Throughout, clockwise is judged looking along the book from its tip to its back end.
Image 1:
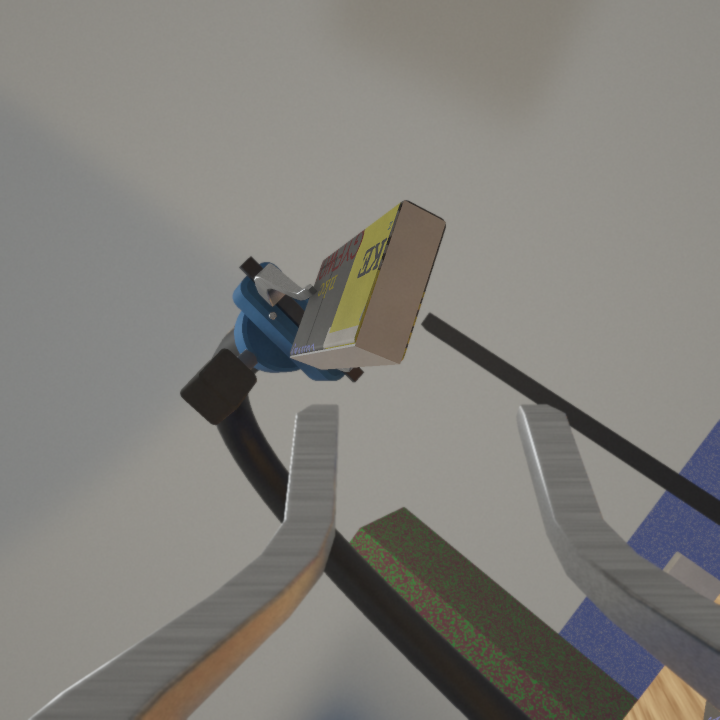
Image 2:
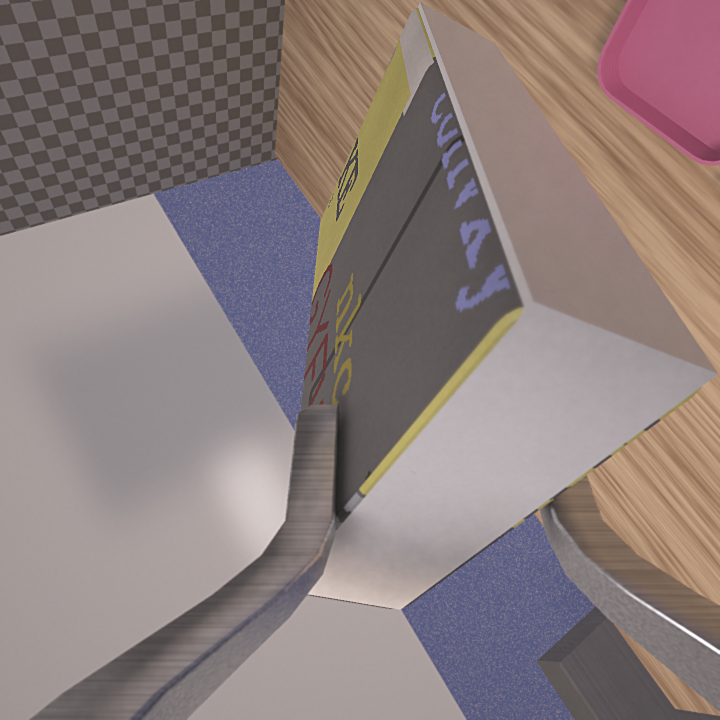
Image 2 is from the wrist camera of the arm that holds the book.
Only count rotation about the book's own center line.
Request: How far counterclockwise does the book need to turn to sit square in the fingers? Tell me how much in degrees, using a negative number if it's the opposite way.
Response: -24
